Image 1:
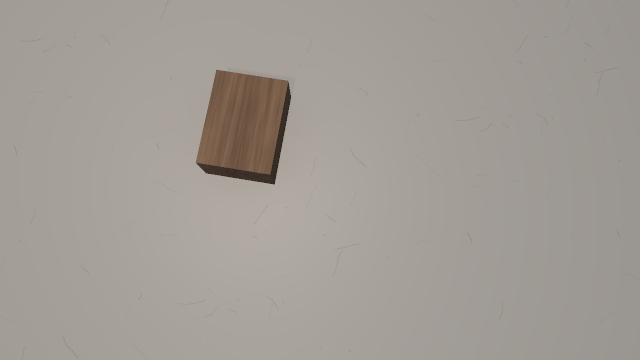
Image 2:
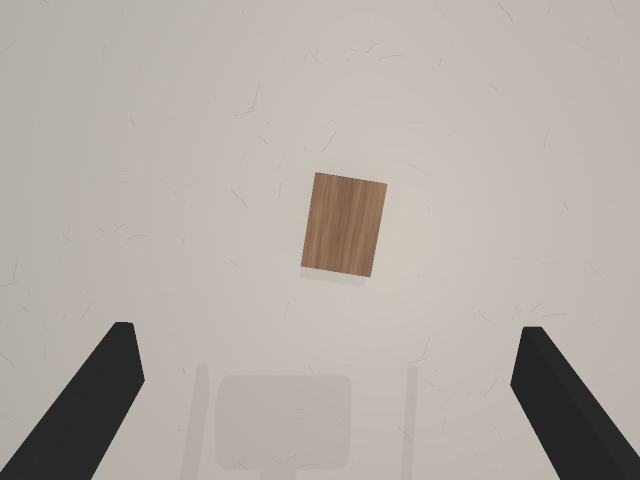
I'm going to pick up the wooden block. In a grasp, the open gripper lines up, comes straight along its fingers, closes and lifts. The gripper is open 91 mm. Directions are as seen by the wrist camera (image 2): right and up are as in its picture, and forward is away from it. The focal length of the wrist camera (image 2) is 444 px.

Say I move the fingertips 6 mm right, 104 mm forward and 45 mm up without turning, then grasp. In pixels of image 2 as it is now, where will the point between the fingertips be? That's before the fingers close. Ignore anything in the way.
[336, 203]

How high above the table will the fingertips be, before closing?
9 mm

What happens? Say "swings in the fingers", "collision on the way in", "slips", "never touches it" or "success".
success

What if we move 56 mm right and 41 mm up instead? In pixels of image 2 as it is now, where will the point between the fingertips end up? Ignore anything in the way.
[558, 186]

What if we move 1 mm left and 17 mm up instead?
[322, 282]

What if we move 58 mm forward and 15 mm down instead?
[324, 354]

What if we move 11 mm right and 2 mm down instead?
[372, 362]
